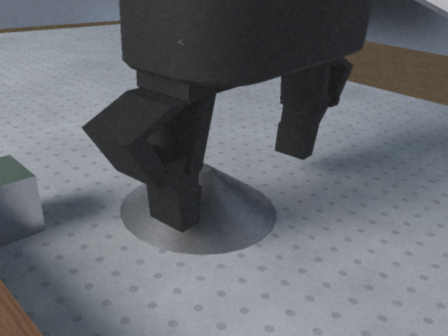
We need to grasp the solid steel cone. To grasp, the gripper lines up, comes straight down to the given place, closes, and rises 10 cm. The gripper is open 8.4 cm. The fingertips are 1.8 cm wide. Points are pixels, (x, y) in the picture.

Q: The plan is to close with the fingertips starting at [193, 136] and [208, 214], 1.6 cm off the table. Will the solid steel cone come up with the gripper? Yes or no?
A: No
